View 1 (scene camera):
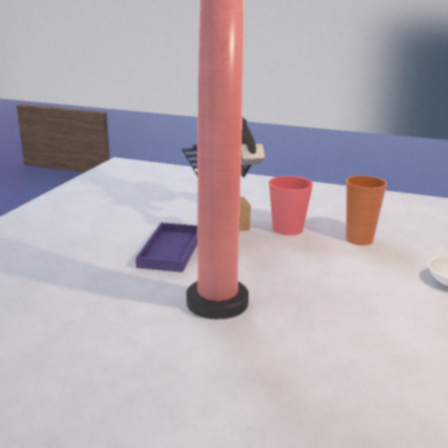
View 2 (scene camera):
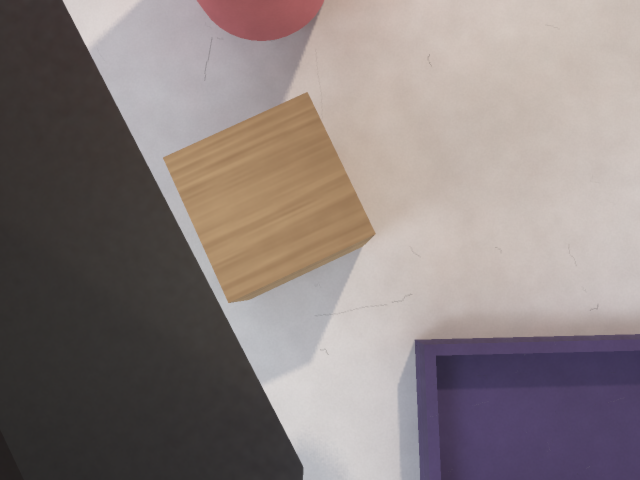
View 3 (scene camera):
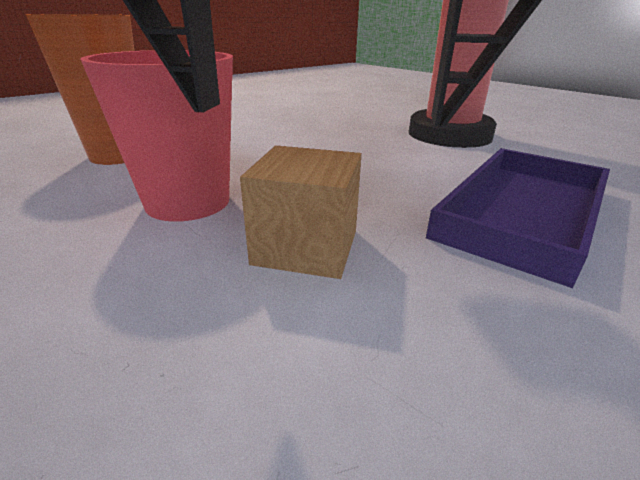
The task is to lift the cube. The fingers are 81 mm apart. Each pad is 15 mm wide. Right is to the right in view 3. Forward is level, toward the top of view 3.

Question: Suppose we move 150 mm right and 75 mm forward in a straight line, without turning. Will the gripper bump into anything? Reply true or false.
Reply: false
